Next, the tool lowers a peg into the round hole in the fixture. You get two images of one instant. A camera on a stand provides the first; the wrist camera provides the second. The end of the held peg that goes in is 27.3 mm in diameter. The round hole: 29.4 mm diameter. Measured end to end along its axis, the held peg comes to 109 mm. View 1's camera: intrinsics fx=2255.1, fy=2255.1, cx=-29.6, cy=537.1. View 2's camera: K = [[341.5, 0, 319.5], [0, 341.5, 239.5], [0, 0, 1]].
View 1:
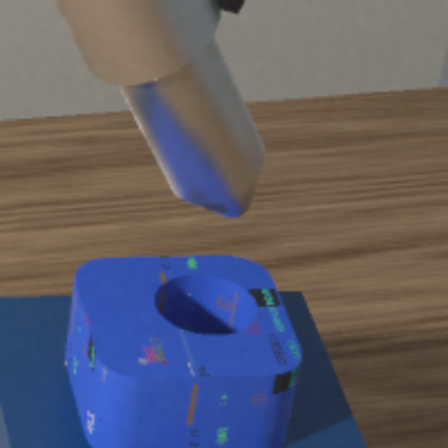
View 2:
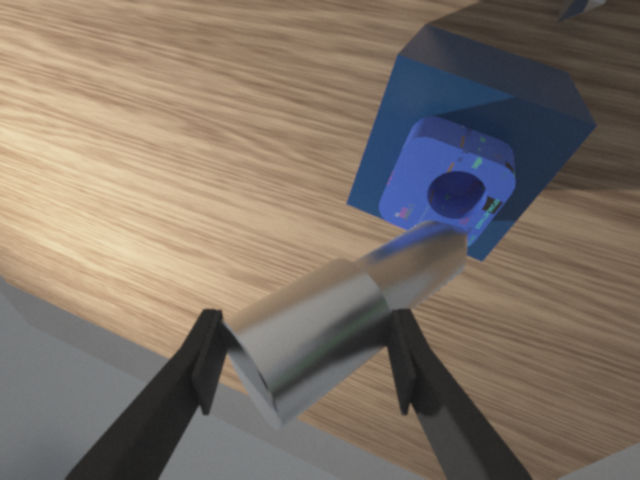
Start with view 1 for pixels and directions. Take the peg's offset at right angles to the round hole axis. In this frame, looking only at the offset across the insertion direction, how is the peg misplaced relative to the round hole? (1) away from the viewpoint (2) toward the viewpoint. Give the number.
1
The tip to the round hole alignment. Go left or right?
left
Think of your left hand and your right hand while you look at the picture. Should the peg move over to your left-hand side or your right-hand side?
It should move over to the left-hand side.
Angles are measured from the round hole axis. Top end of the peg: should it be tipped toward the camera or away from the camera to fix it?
away
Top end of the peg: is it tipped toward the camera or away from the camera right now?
toward
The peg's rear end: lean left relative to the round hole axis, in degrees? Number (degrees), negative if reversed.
+26.0
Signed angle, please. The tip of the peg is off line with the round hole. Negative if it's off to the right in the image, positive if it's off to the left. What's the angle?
-26.0°
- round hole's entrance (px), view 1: [205, 304]
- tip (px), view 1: [236, 206]
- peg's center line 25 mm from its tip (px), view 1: [205, 142]
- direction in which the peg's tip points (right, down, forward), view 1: [0.41, 0.57, 0.71]
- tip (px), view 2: [459, 235]
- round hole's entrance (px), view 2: [455, 196]
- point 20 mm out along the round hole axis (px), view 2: [452, 217]
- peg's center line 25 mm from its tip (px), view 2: [424, 257]
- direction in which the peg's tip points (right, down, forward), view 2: [0.78, -0.39, 0.48]
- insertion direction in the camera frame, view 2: [0.37, -0.61, 0.70]
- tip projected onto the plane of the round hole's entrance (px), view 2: [464, 198]
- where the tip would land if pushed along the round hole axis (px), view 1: [220, 302]
